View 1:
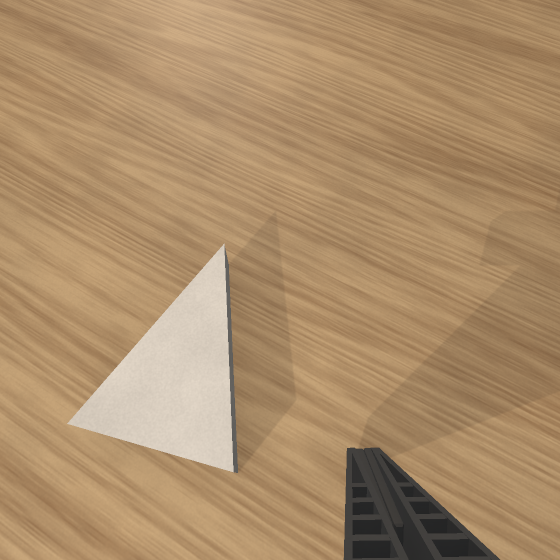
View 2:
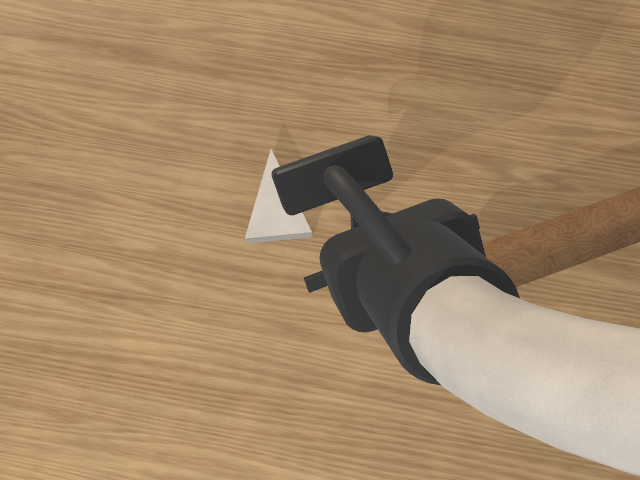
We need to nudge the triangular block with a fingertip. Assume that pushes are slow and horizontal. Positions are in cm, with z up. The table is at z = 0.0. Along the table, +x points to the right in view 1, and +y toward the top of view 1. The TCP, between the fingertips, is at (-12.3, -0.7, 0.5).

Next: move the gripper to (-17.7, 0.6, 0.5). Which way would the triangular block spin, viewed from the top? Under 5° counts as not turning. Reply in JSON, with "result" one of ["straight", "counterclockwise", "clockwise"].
{"result": "clockwise"}

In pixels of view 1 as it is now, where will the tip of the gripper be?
(192, 418)
